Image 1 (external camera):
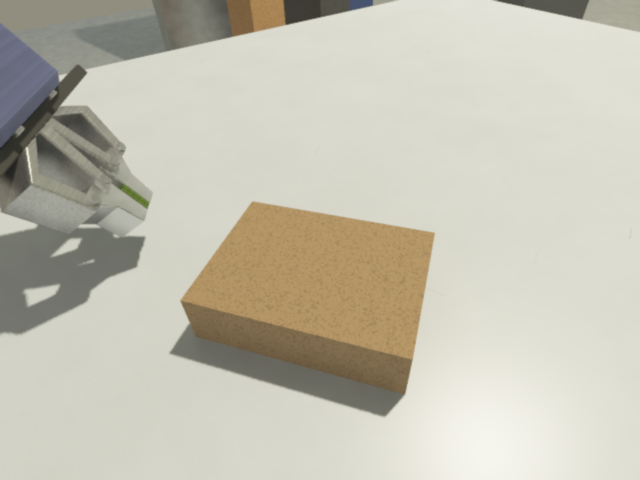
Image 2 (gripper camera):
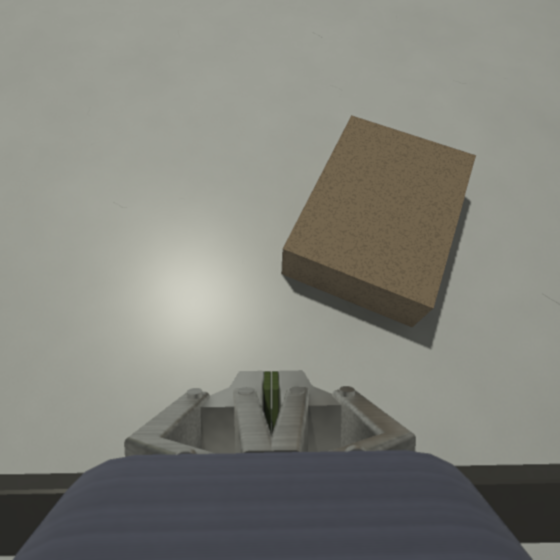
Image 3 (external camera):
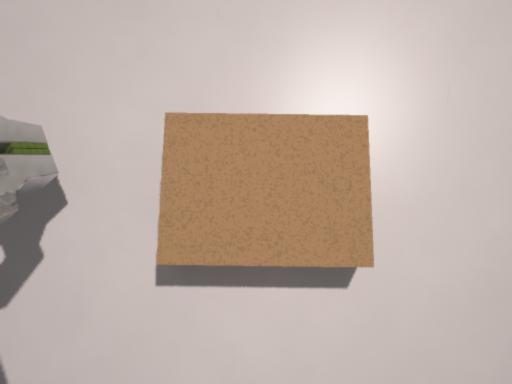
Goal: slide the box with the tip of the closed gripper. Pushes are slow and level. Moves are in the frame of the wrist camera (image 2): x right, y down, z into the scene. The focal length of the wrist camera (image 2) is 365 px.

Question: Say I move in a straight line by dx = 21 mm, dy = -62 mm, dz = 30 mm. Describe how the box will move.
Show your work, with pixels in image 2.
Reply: The push goes from (271, 392) to (320, 233).
In image 2, it goes mostly up.
The center of mass is at (379, 214). Projected to the push's height, it's at (383, 204).
The push's line passes left of the center of mass.
Pushing up, left of the center of mass, turns it clockwise.
Answer: It slides, and turns clockwise by about 10° (seen from above).
